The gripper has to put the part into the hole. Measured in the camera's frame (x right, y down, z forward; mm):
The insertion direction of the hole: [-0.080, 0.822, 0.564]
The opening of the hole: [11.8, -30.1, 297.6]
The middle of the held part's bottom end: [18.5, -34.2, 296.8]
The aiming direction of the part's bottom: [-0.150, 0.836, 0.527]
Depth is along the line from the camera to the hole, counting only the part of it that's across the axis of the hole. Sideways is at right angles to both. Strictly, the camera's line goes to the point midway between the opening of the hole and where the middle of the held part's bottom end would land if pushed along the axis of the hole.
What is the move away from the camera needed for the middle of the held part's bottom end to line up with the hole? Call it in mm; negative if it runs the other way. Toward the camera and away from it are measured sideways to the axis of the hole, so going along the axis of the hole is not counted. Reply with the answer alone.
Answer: -2.2

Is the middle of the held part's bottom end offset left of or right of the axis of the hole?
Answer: right

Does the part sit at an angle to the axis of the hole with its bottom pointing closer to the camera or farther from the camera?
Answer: closer

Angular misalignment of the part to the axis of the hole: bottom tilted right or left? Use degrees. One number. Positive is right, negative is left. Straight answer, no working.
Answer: -4
